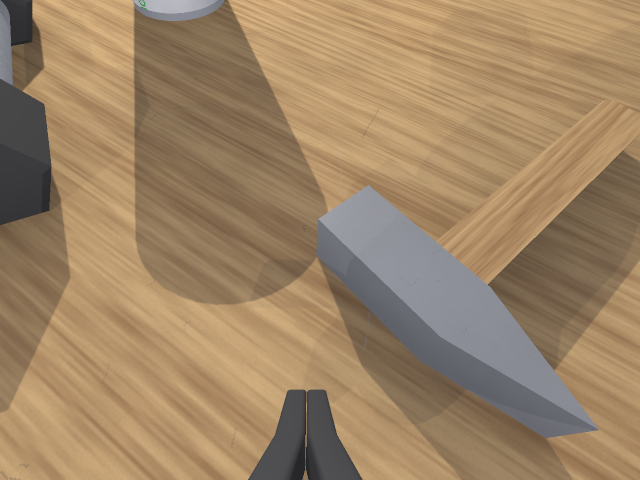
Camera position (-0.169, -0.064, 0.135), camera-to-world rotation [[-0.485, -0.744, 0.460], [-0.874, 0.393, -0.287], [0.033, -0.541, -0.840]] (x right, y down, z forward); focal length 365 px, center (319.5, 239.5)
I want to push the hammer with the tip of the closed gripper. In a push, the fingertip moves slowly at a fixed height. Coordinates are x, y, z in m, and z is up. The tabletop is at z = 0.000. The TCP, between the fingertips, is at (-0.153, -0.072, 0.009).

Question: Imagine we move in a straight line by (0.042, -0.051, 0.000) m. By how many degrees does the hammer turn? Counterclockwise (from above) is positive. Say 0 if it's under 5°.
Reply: -25

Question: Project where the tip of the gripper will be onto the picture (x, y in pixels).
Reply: (368, 244)

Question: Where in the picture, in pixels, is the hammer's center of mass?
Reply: (430, 281)

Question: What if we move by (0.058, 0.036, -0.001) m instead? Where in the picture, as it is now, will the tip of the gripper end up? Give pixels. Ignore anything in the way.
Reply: (142, 309)
